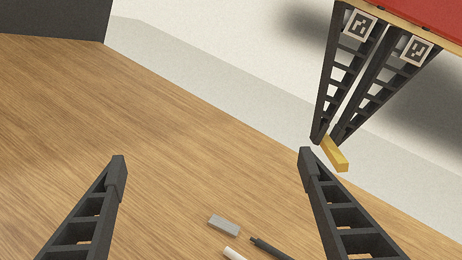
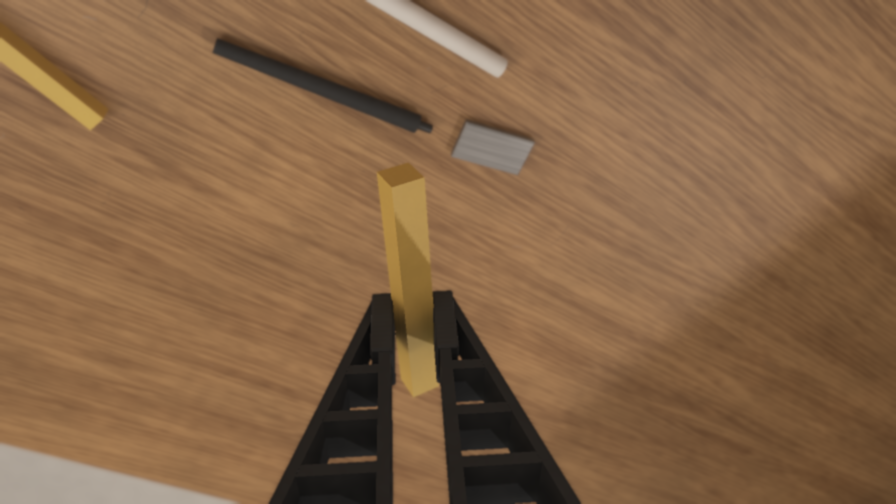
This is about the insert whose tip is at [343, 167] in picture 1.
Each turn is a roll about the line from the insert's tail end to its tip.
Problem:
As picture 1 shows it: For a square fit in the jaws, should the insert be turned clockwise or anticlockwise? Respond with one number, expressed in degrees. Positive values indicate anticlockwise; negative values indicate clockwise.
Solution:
-24.8
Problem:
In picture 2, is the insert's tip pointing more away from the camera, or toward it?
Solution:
toward
